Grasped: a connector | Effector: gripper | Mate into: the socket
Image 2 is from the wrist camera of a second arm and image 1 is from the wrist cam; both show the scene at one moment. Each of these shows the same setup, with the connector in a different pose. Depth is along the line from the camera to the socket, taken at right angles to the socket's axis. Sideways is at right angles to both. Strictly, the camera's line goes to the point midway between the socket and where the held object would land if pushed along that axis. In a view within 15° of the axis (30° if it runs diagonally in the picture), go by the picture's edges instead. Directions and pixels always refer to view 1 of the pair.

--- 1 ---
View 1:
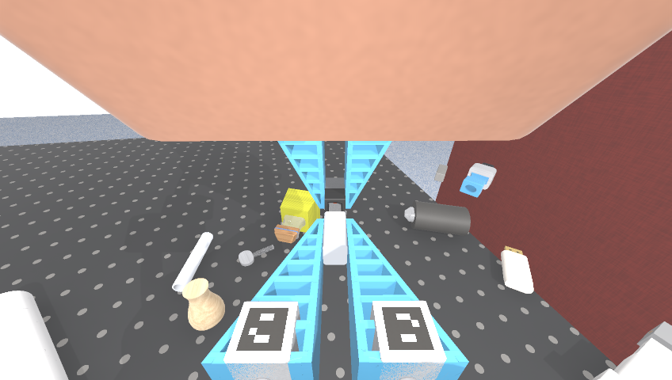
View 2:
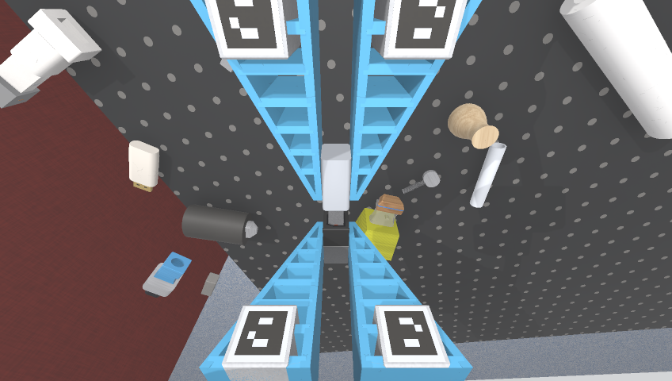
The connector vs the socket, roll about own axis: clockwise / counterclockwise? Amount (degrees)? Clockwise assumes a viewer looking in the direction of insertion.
0 deg
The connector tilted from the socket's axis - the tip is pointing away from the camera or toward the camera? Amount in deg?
0 deg
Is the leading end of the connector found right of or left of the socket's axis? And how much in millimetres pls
0.0 mm
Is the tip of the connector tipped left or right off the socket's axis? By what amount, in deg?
0 deg

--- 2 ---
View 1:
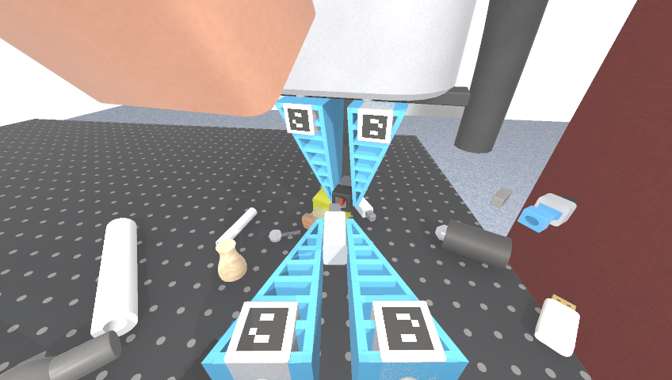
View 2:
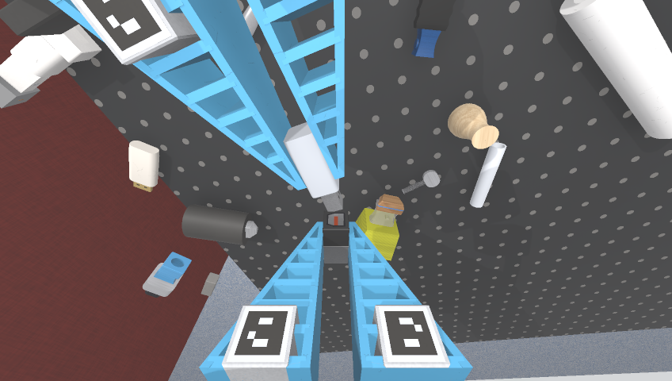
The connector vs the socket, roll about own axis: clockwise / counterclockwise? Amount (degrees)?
0 deg
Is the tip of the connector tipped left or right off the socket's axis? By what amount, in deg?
left, 18 deg

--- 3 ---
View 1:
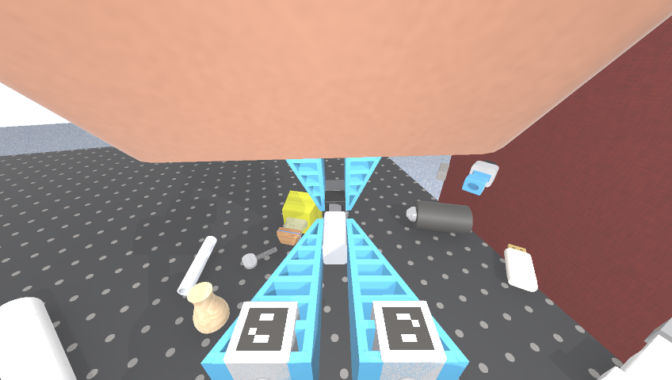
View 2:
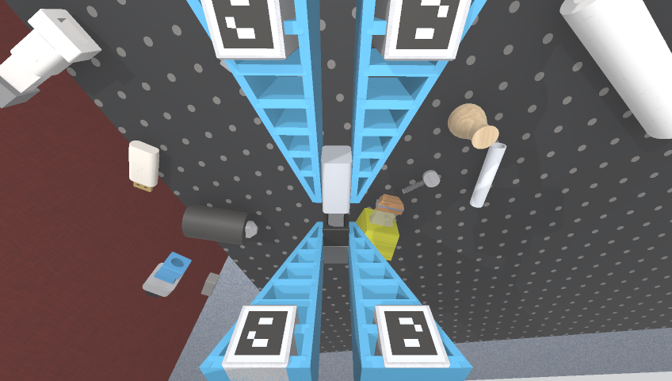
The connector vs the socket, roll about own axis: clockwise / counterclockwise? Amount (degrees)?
0 deg
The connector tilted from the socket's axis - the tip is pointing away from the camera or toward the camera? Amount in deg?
away, 1 deg
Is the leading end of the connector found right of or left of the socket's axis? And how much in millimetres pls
0.0 mm
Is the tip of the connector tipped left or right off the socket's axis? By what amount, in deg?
0 deg

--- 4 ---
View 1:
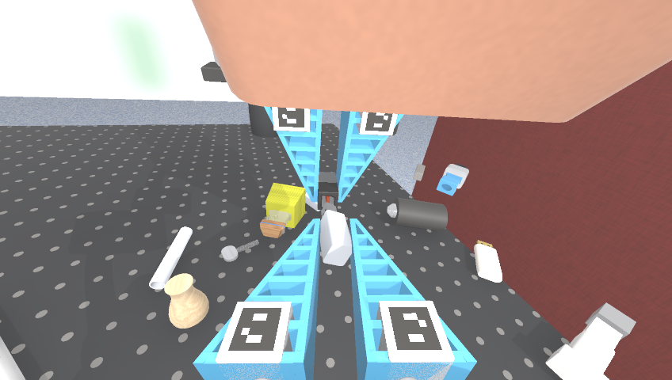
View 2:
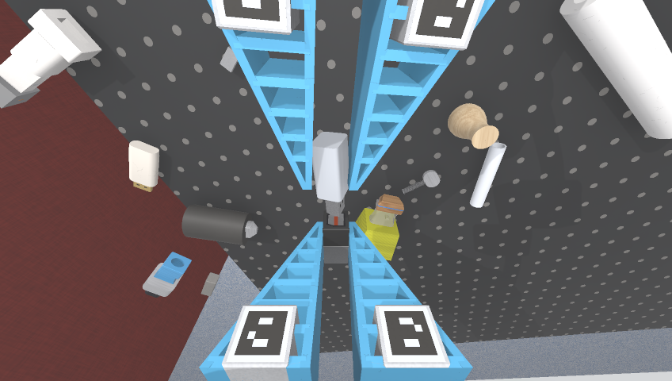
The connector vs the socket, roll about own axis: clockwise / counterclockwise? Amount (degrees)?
clockwise, 21 deg
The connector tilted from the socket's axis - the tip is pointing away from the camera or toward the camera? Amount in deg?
toward, 1 deg
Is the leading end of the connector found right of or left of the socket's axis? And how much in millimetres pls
0.0 mm
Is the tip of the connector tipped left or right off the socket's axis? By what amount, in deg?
left, 4 deg

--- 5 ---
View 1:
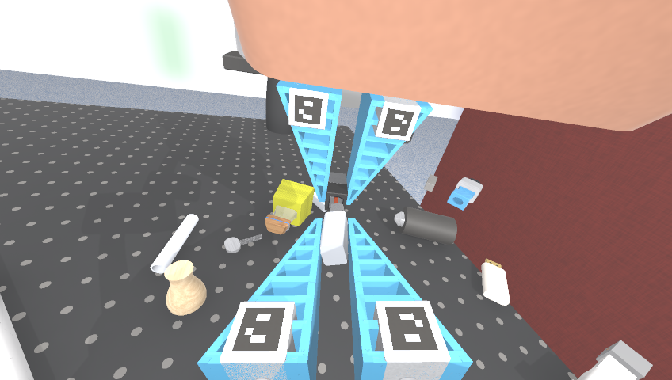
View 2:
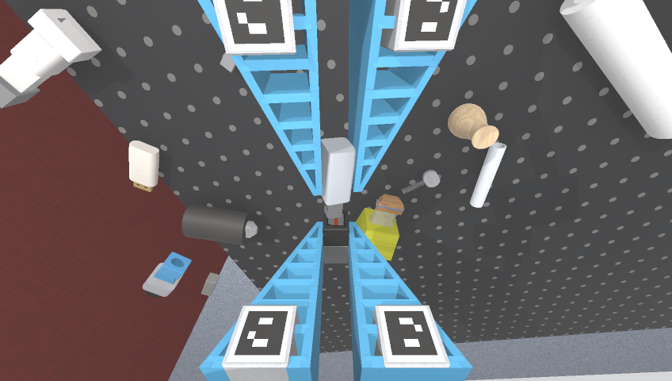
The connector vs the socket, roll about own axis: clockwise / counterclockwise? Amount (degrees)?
counterclockwise, 20 deg
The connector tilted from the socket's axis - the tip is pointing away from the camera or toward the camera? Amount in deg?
toward, 1 deg
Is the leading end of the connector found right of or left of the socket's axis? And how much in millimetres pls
right, 1.4 mm
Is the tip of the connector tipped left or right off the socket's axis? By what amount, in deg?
right, 4 deg

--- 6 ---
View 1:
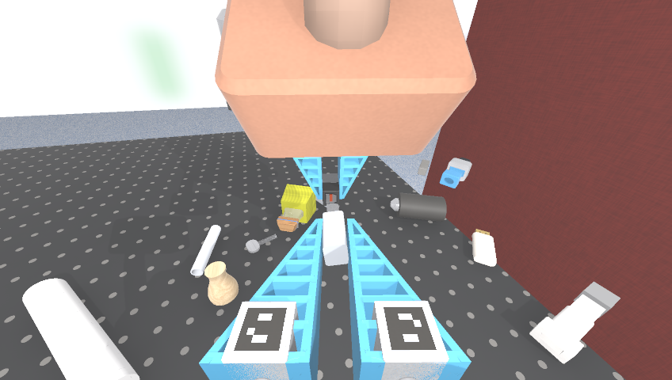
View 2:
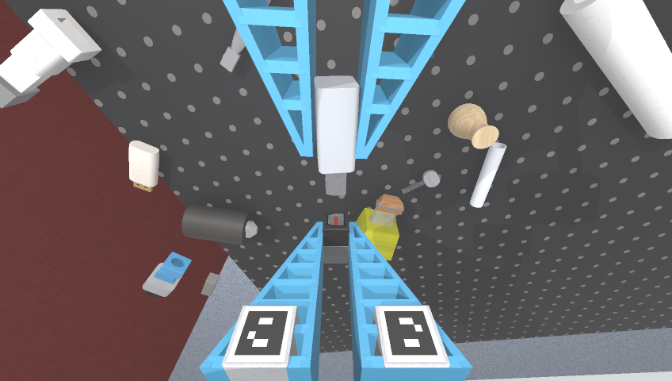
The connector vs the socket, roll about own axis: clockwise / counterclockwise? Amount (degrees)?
counterclockwise, 6 deg
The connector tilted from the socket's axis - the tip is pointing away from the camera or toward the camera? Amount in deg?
0 deg
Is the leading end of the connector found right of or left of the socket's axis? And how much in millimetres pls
right, 0.9 mm
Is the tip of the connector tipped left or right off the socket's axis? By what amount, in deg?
0 deg
